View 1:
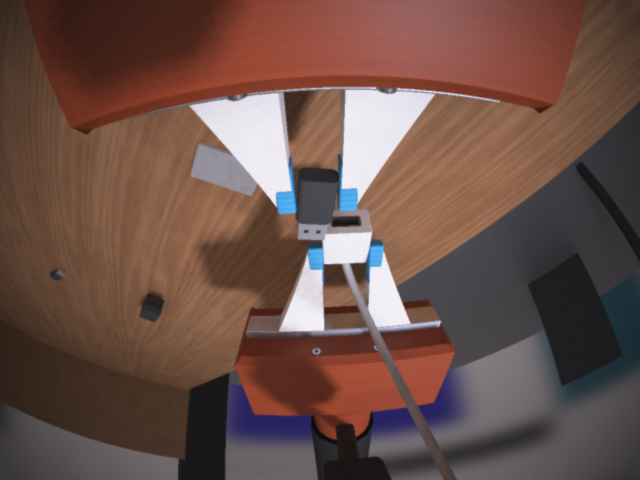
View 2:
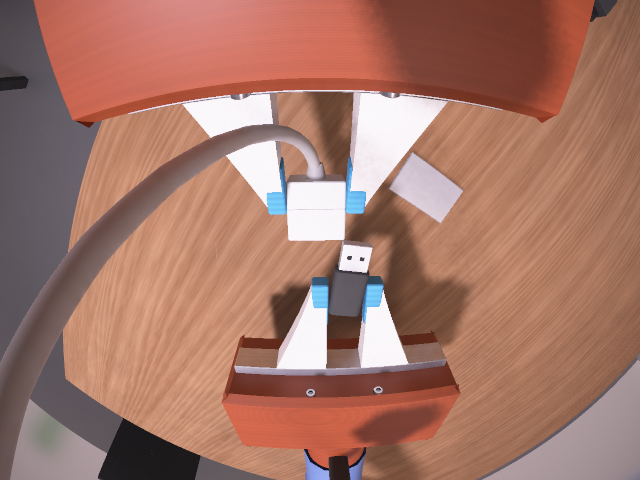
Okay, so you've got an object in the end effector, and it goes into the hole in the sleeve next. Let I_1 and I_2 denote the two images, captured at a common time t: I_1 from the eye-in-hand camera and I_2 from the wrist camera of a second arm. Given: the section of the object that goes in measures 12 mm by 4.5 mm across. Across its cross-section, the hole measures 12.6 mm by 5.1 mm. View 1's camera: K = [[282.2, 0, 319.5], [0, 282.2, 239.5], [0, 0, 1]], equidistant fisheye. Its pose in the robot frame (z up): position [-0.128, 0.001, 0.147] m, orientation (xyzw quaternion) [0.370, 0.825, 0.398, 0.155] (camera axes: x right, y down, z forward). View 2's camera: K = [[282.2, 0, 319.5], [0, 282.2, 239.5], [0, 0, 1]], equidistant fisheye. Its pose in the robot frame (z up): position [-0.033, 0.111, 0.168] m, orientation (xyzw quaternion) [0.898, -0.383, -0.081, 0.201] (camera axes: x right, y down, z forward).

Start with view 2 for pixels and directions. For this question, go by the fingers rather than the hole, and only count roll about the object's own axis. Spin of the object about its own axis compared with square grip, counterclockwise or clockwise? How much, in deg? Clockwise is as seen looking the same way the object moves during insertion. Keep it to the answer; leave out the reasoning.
0°
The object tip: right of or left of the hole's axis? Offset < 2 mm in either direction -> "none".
Right
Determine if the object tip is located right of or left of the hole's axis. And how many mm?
Right, 17 mm
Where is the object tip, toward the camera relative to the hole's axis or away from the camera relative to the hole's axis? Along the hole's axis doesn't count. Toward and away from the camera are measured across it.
Toward
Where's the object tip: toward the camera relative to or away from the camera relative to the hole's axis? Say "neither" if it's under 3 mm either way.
Toward
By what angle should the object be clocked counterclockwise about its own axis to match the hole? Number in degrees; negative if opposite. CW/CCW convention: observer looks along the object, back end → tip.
0
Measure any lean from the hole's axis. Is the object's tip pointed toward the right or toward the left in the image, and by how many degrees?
Toward the right, 8°
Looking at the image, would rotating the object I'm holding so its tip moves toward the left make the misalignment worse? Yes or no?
No
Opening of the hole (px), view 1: (346, 221)
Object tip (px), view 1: (311, 236)
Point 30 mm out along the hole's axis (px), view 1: (349, 170)
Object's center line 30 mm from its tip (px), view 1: (317, 184)
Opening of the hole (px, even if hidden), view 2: (316, 233)
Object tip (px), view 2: (357, 243)
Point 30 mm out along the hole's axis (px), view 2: (317, 291)
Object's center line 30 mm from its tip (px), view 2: (345, 302)
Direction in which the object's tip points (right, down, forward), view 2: [0.13, -0.90, -0.41]
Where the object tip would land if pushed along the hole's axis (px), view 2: (357, 241)
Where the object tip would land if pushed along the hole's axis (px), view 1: (311, 237)
